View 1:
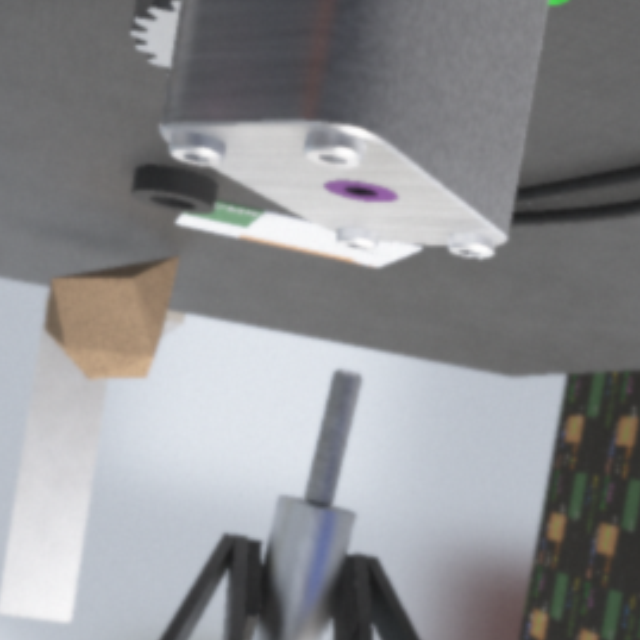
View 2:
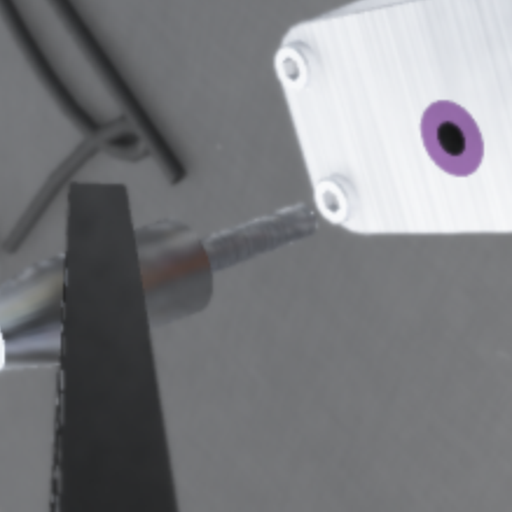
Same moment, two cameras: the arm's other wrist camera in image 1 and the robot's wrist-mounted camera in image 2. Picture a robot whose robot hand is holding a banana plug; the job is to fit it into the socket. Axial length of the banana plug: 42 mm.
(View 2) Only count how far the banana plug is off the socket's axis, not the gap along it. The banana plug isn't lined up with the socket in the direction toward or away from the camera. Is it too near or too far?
Too far
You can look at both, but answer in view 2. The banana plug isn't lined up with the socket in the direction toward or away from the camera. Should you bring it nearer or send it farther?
Nearer
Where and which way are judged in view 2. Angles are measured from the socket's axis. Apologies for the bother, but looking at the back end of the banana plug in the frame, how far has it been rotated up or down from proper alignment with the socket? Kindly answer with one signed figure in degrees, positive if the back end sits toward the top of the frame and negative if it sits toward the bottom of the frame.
+4°
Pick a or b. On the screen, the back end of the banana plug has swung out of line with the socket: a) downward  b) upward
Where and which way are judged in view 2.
b
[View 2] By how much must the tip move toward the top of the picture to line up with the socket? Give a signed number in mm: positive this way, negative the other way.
1.3
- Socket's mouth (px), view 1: [361, 191]
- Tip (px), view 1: [349, 370]
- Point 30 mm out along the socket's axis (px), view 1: [322, 421]
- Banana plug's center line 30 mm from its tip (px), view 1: [296, 592]
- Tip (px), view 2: [308, 218]
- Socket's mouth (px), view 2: [451, 138]
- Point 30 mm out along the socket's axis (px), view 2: [265, 225]
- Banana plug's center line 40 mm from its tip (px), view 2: [4, 330]
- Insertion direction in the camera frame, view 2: [0.81, -0.34, 0.49]
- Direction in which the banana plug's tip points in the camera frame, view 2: [0.83, -0.26, 0.50]
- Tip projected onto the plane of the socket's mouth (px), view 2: [446, 153]
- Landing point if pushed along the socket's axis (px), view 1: [378, 195]
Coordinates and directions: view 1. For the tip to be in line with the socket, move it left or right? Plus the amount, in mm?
Left, 2.3 mm
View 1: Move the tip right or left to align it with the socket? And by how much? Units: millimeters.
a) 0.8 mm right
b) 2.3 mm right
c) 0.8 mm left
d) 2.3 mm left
d
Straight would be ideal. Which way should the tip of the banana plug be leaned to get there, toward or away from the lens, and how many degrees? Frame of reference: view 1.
Away from the lens, 2°
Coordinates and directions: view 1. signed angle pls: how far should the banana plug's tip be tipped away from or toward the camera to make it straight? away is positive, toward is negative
+2°
